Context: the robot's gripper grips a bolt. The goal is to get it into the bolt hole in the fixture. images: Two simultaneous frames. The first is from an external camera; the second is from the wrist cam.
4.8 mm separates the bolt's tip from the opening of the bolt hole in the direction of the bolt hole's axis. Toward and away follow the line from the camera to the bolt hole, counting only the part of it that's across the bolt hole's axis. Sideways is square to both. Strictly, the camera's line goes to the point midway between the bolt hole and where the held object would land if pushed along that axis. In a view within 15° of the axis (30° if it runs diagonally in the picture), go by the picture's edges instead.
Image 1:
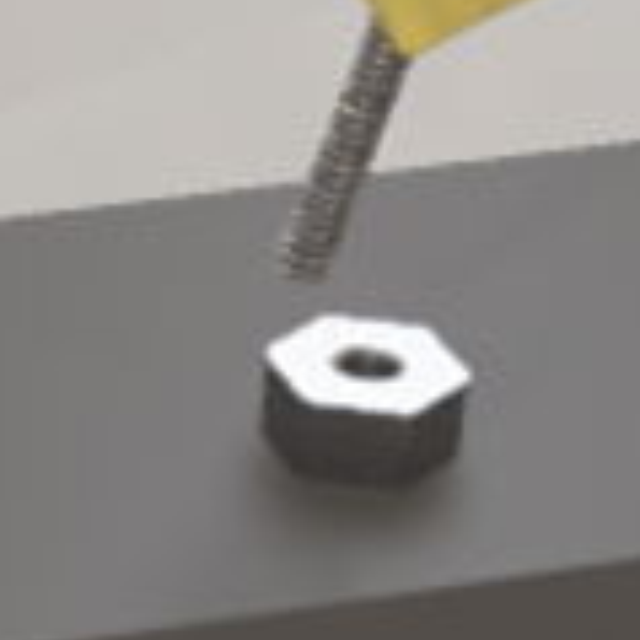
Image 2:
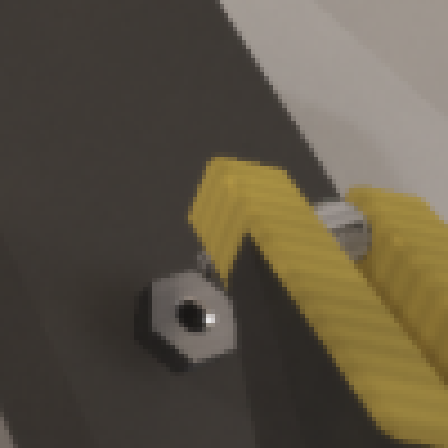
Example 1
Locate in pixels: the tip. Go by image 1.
(299, 272)

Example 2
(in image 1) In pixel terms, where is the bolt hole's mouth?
(367, 364)

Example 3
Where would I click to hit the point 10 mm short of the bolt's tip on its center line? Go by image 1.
(364, 106)

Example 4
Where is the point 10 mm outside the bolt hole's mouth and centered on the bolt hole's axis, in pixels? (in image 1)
(386, 189)

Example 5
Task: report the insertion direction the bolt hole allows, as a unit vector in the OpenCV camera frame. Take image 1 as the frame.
[-0.06, 0.85, 0.52]

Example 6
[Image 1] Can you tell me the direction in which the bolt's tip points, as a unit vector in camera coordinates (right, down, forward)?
[-0.30, 0.80, 0.52]

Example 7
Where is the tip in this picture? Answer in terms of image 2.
(210, 264)

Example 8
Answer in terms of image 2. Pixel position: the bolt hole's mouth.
(193, 314)

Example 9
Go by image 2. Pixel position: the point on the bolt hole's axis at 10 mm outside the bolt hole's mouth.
(235, 283)

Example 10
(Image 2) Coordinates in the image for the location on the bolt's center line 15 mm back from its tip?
(279, 246)

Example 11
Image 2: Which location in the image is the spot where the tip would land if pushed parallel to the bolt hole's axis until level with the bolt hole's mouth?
(191, 280)

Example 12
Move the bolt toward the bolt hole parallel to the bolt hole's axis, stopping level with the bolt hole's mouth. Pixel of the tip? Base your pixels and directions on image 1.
(290, 356)

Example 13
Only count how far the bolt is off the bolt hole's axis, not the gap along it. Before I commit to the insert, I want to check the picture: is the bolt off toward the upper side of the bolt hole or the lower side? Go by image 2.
It's off toward the upper side in the picture.

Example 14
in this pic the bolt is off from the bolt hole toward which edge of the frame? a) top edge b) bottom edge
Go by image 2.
a

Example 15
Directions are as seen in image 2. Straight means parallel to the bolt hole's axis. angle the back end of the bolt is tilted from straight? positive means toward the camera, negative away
+10°

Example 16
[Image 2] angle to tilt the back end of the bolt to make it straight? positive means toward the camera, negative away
-10°

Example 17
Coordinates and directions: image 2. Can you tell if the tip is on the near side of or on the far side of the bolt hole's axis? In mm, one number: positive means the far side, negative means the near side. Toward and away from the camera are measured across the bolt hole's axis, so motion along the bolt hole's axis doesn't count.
2.7
